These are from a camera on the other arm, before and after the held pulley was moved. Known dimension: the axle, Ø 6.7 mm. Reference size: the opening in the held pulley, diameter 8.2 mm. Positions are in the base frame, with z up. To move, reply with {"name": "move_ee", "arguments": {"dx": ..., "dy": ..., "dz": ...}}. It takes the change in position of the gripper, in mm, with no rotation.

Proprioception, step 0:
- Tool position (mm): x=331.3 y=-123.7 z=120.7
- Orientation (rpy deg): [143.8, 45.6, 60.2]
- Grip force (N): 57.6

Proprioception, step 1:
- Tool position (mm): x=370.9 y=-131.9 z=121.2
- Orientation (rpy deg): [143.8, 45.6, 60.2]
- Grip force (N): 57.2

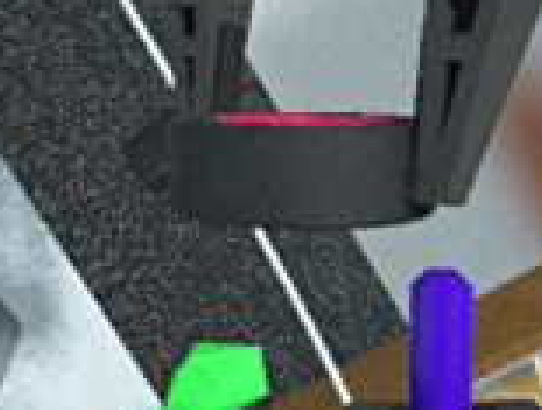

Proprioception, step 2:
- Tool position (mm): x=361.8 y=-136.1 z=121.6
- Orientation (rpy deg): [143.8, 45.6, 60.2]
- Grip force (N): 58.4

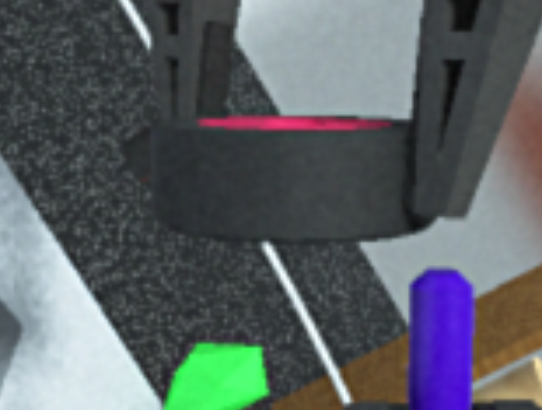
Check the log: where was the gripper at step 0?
x=331.3 y=-123.7 z=120.7
